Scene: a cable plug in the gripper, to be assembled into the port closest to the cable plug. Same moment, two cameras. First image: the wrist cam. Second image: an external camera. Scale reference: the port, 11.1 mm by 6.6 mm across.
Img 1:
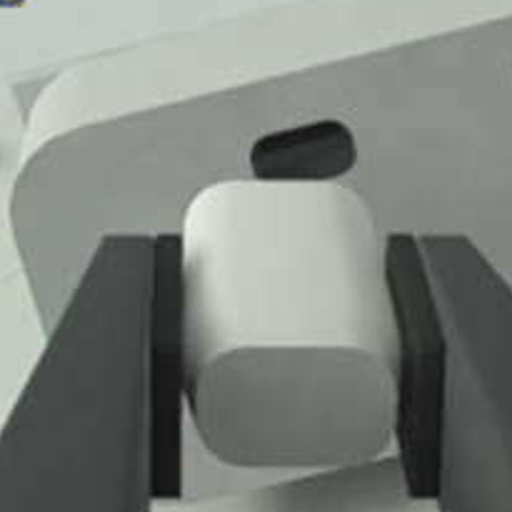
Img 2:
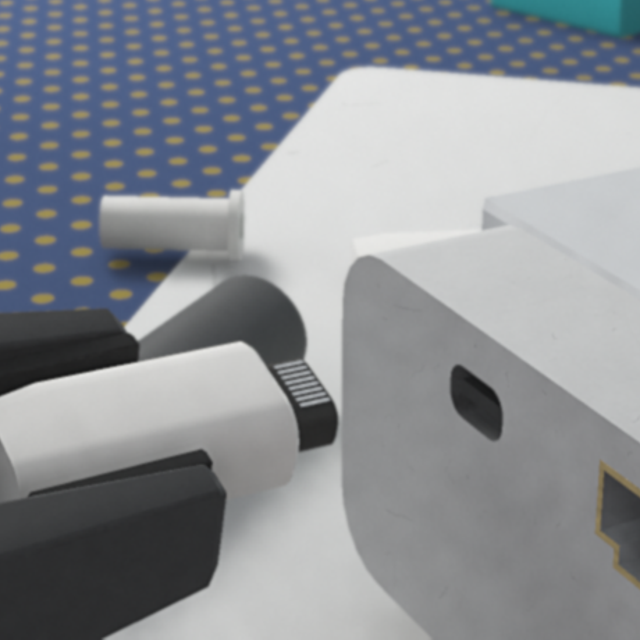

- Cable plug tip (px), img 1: (274, 209)
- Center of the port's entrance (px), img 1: (303, 155)
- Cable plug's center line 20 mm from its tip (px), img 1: (285, 308)
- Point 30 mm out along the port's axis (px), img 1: (326, 290)
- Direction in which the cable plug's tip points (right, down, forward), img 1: [0.01, -0.22, 0.97]
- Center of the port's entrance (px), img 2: (475, 402)
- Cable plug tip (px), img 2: (316, 400)
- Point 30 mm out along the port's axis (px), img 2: (233, 465)
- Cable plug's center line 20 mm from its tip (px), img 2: (144, 439)
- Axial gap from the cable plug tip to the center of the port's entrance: 18.5 mm
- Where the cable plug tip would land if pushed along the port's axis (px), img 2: (461, 365)
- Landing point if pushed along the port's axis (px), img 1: (265, 134)
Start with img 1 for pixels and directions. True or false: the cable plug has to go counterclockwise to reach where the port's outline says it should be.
True.
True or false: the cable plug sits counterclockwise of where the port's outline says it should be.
False.
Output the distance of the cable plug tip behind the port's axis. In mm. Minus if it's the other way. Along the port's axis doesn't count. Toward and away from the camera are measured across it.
-2.9
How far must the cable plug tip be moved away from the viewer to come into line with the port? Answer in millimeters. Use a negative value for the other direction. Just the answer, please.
2.9
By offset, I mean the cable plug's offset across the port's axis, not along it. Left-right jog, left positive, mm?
-3.6 mm
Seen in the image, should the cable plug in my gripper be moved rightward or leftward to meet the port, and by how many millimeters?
Rightward, 3.6 mm
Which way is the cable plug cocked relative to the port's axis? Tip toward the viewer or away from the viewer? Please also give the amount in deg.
1.3 degrees away
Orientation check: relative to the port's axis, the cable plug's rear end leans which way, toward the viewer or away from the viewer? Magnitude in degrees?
1.3 degrees toward
